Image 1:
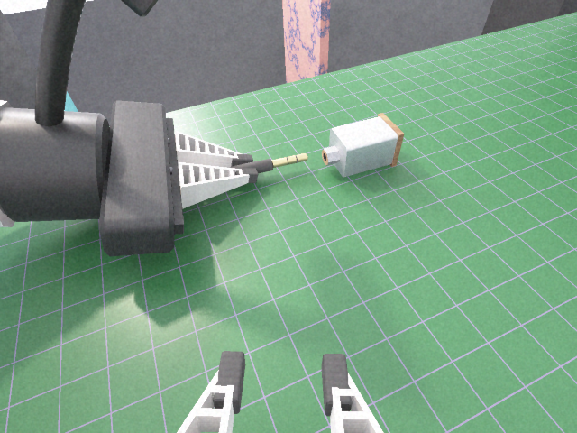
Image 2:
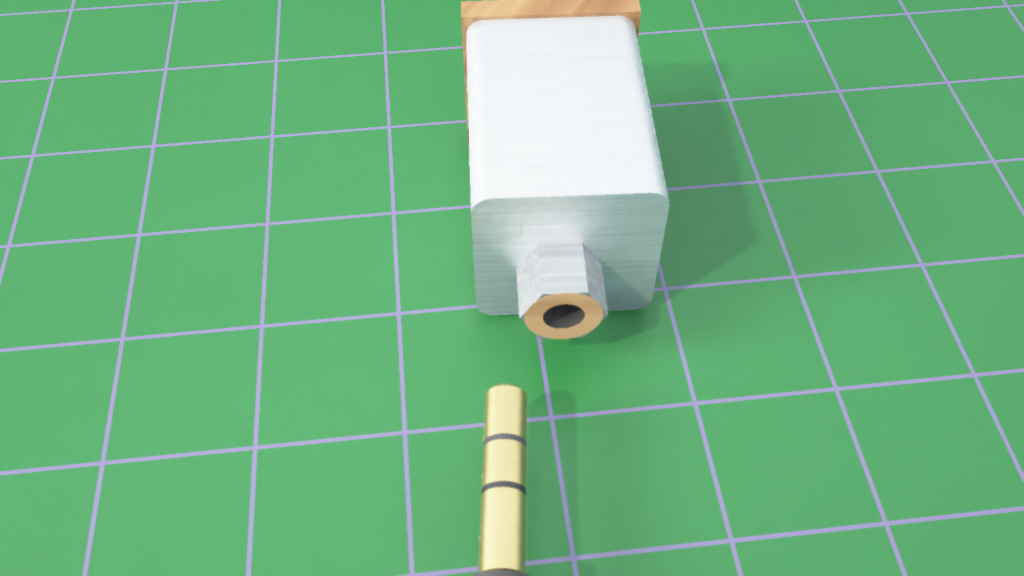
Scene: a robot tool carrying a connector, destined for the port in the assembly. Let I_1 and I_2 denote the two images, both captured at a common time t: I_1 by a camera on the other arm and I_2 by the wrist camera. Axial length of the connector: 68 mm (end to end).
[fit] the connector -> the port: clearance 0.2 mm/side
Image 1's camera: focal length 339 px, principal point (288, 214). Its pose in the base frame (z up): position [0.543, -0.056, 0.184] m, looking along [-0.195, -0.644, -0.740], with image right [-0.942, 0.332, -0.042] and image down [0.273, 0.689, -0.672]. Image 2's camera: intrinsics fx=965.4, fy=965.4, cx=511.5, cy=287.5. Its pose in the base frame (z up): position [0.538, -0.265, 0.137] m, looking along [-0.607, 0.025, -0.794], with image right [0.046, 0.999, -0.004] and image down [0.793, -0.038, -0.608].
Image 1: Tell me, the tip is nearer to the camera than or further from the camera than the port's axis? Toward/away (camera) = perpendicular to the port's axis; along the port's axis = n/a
Further
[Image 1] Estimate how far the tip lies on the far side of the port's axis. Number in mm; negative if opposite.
9.2
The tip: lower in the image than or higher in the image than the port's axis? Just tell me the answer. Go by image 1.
Higher
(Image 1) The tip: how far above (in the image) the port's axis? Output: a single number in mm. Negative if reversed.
4.0
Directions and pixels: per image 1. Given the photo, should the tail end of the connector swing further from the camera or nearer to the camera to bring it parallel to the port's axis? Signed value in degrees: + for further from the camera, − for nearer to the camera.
-2.9
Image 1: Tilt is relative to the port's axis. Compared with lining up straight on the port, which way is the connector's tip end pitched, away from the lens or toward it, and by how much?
Toward the lens, 2.9°
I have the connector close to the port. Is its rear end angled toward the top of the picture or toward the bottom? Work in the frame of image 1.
Top
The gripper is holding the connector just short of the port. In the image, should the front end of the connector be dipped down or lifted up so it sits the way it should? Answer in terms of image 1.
up
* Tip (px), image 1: (307, 156)
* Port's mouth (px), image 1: (324, 157)
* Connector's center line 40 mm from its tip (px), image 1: (259, 167)
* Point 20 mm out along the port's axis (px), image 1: (301, 163)
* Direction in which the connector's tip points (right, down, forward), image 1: [0.96, -0.23, 0.15]
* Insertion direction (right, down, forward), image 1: [0.94, -0.27, 0.19]
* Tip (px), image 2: (506, 391)
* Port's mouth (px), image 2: (563, 316)
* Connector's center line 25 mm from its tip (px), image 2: (502, 547)
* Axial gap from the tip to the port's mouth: 11.5 mm
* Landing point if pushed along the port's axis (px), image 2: (503, 329)
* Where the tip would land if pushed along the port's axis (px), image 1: (320, 153)
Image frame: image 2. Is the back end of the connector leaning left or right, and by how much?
Left, 3.7°
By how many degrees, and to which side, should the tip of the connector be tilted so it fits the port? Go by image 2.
3.7° to the left
